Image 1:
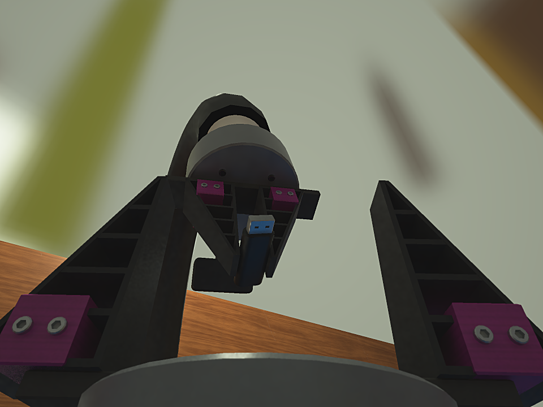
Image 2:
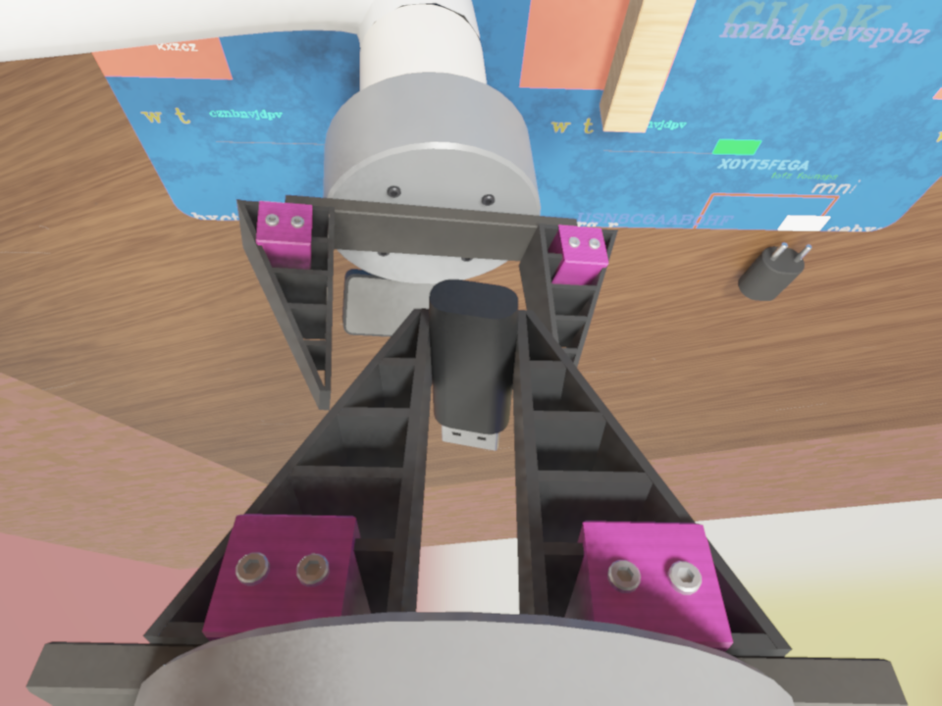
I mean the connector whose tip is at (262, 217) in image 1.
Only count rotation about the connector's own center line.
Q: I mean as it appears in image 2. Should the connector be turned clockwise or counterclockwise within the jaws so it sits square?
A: Counterclockwise
